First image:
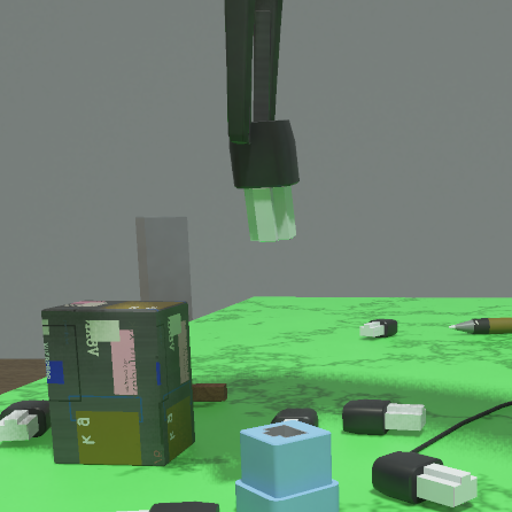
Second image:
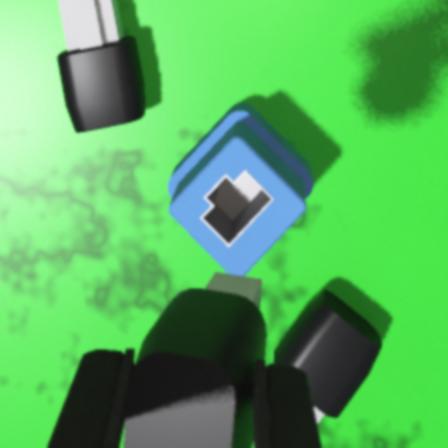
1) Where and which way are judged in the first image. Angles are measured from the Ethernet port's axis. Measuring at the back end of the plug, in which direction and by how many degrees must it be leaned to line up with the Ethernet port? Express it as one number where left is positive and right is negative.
-5°
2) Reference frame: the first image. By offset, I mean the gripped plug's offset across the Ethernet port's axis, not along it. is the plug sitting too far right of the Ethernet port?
no
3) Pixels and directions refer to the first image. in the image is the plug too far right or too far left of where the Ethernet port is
too far left
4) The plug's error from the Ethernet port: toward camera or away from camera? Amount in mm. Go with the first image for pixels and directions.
Away from camera, 3 mm.
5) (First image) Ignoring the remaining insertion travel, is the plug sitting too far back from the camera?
Yes.
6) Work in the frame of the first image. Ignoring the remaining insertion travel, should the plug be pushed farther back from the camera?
No.
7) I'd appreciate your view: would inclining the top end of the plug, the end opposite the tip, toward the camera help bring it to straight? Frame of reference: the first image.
No
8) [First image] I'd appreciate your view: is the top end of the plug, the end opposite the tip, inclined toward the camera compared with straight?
Yes
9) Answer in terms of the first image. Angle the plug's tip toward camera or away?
toward
